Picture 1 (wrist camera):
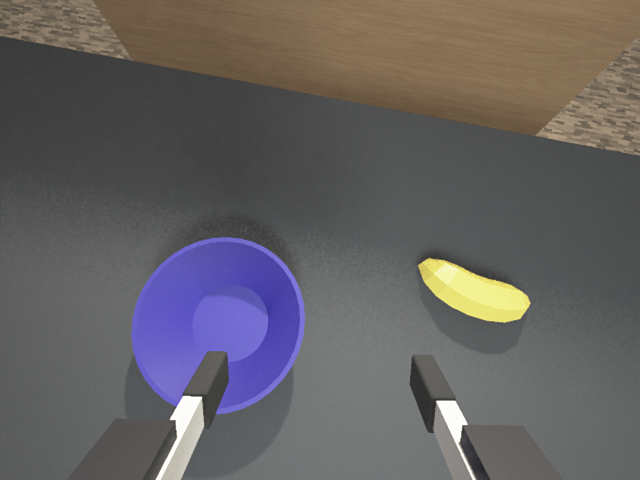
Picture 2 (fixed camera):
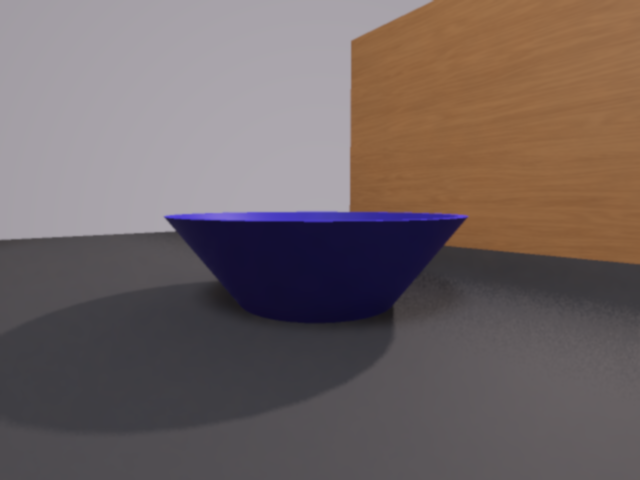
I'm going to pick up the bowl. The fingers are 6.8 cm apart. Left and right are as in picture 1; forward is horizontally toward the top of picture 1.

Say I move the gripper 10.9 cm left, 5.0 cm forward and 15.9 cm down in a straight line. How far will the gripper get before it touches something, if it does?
About 16.0 cm
